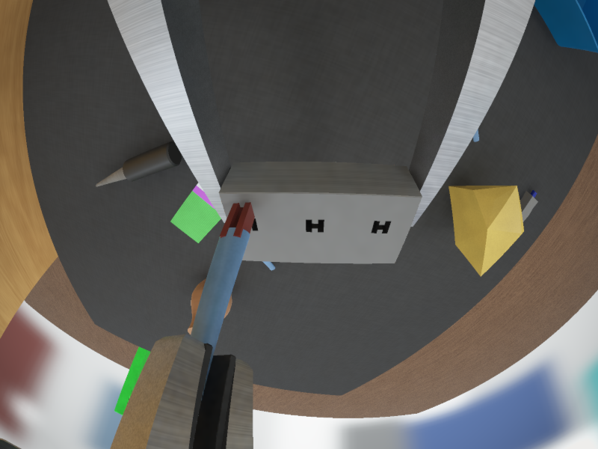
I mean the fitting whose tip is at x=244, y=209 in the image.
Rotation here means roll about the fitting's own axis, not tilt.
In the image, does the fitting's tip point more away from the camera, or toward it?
Away
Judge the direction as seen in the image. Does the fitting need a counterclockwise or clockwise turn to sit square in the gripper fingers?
Counterclockwise
